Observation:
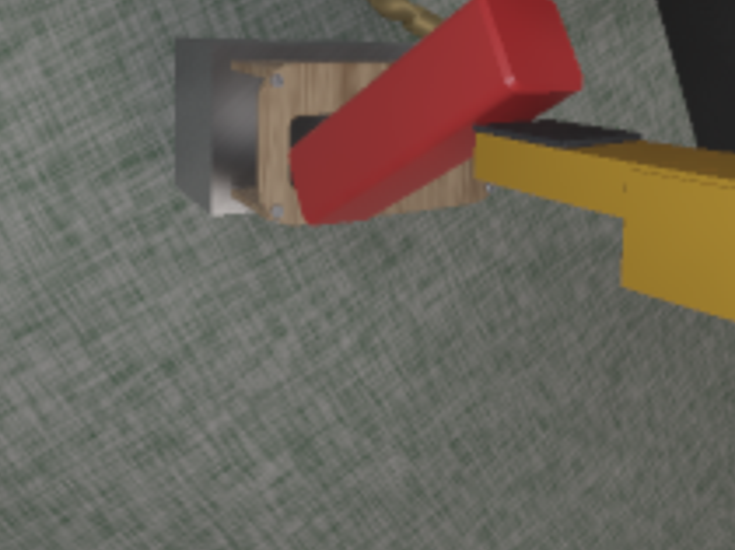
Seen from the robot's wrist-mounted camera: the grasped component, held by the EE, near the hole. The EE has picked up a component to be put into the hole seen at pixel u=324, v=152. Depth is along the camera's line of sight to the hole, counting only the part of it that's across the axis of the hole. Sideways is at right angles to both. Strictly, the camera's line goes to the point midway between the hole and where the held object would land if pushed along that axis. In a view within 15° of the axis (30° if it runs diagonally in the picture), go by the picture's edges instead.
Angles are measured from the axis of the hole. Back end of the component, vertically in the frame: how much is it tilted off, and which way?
29°, up
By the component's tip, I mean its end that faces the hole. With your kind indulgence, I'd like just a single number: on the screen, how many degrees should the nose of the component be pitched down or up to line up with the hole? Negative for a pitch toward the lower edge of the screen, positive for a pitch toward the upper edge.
+29°
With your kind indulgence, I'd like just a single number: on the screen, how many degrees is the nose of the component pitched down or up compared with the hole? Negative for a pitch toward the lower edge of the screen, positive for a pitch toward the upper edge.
-29°
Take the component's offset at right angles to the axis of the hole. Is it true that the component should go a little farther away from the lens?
Yes
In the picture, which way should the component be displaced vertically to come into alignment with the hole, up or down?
Up
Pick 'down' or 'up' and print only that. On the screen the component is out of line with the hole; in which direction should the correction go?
up
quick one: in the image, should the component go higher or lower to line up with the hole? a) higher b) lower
a
